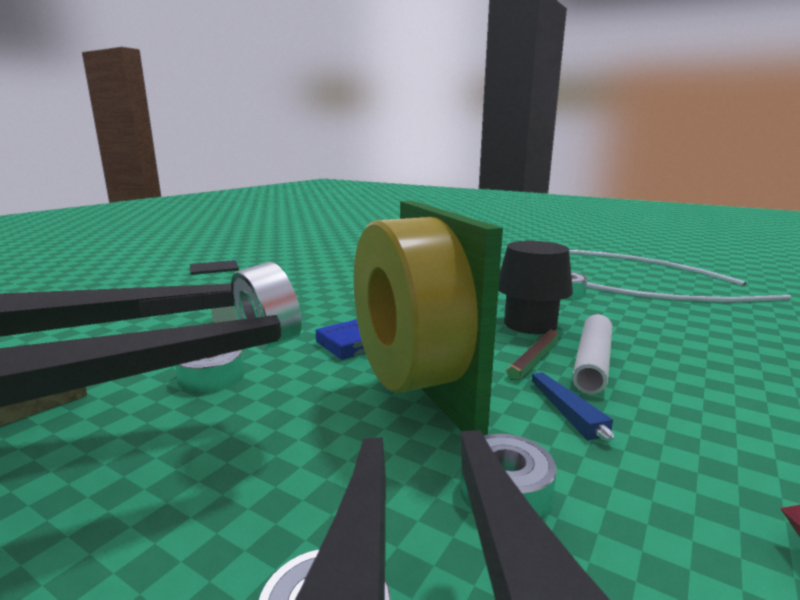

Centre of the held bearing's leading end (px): (280, 301)
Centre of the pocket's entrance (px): (380, 307)
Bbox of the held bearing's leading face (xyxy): [261, 262, 301, 338]
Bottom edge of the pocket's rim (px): (386, 346)
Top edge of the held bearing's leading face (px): (267, 262)
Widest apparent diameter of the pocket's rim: 79 px
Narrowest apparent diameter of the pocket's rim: 27 px
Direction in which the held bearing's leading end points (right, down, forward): [0.77, -0.31, 0.56]
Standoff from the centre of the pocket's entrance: 31.4 mm
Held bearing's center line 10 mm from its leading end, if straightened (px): (247, 305)
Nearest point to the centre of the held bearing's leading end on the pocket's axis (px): (285, 320)
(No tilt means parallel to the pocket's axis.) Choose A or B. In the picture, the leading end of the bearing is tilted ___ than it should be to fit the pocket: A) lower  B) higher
B
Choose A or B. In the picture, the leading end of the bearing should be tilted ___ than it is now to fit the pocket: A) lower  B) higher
A
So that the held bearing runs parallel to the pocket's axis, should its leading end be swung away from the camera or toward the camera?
Toward
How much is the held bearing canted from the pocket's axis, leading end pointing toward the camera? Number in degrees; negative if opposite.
-13
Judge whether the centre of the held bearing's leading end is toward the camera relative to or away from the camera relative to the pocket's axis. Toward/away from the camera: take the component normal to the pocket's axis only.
Away
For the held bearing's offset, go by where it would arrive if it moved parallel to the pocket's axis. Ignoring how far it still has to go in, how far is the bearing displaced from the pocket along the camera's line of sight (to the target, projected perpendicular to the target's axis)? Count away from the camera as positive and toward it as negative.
+3.2 mm
